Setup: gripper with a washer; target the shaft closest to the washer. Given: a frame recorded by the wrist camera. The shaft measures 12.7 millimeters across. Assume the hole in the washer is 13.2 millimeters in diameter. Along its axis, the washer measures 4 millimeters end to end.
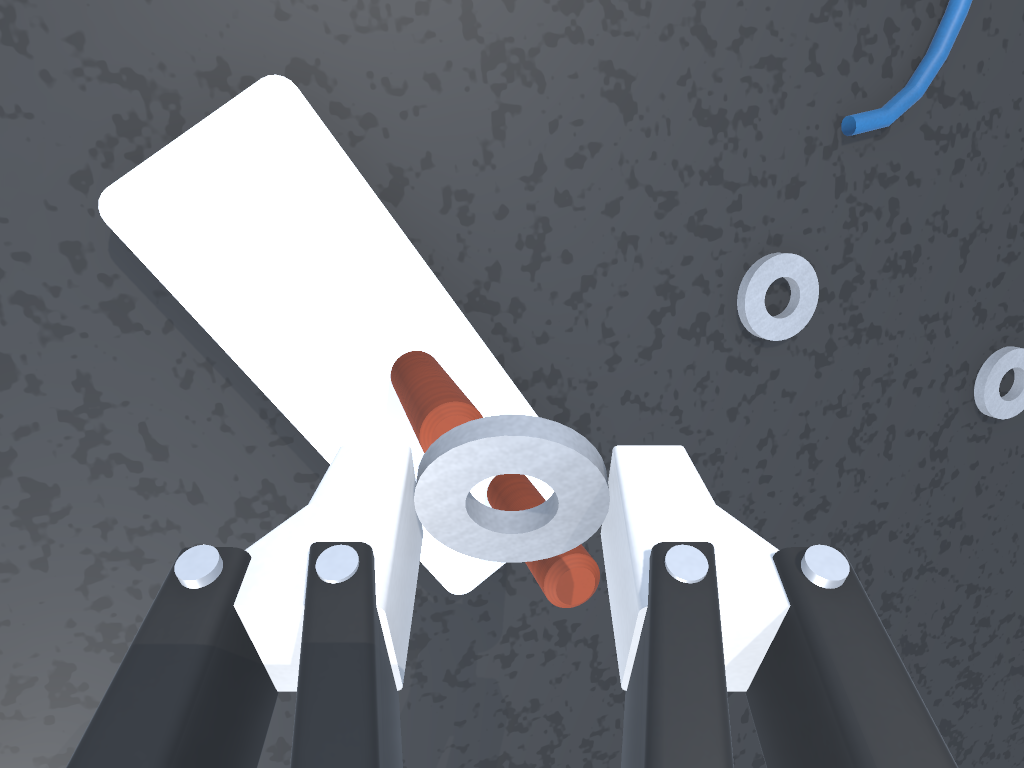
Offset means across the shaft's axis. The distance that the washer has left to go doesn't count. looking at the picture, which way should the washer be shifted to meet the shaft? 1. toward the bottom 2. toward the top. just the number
1
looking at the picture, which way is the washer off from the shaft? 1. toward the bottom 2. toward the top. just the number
2
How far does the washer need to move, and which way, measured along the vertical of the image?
2 mm toward the bottom
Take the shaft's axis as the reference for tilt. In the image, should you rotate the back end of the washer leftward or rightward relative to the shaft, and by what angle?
Rightward, 15°
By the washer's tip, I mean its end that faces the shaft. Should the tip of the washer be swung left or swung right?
It should be swung left.
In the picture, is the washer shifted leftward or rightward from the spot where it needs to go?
It's shifted rightward.
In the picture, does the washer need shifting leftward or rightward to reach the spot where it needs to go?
It needs shifting leftward.
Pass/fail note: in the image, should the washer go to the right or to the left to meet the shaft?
To the left
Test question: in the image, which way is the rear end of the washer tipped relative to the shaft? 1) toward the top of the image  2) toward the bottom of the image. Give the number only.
2
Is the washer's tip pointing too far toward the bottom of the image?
No
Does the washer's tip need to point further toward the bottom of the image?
Yes
